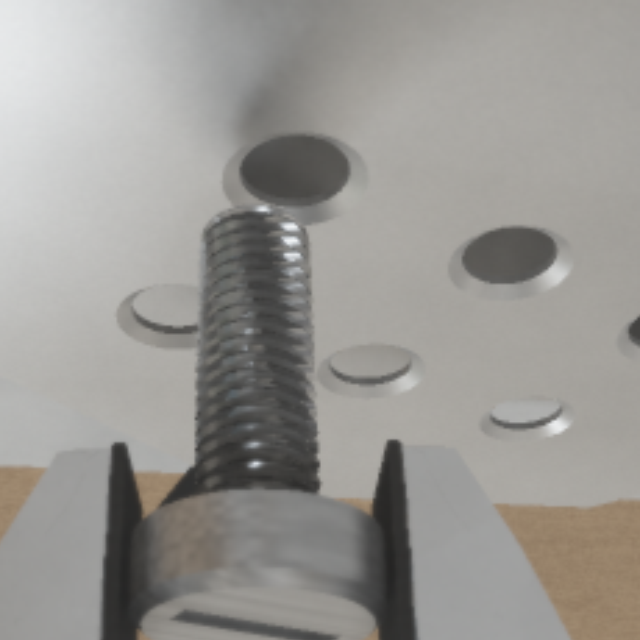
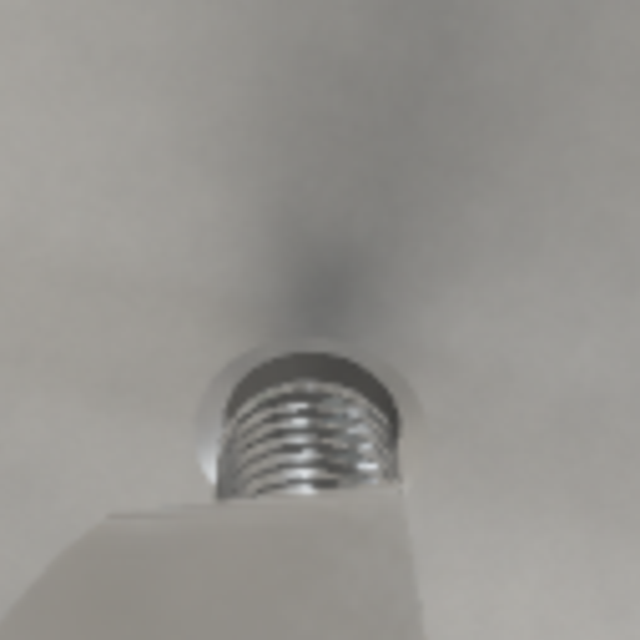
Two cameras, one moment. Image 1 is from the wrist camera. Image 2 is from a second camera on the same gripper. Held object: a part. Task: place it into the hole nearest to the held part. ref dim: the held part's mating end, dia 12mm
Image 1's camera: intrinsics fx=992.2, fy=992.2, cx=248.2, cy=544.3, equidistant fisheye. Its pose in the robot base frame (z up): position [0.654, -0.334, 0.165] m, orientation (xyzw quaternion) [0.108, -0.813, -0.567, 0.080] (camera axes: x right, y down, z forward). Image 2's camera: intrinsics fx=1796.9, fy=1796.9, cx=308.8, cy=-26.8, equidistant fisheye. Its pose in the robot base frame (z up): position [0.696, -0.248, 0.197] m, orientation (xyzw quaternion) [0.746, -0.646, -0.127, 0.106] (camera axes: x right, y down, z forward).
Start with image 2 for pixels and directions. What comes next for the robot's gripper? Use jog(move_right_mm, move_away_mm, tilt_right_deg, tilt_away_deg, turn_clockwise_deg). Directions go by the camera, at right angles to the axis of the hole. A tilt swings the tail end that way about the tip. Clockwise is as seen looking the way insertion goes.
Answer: jog(0.1, 4.8, -3, 1, 0)
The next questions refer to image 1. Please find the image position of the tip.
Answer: (254, 238)
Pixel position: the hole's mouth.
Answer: (295, 181)
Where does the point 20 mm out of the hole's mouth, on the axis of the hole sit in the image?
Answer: (301, 327)
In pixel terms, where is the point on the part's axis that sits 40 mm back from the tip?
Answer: (257, 587)
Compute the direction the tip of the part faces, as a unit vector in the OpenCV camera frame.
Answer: [0.00, -0.92, 0.39]
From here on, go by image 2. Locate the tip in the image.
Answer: (308, 452)
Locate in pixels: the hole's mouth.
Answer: (310, 437)
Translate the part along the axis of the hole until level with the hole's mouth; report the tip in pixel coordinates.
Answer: (315, 380)
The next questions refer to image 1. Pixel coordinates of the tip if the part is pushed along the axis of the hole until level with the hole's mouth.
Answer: (253, 175)
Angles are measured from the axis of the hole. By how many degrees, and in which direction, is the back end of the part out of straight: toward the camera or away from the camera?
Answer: 3°, toward the camera
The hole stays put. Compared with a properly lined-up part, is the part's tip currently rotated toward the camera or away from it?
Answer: The tip is rotated 3° away from the camera.
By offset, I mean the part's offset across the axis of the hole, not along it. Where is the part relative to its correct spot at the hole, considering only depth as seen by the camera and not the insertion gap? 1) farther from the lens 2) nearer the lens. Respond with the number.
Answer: 2
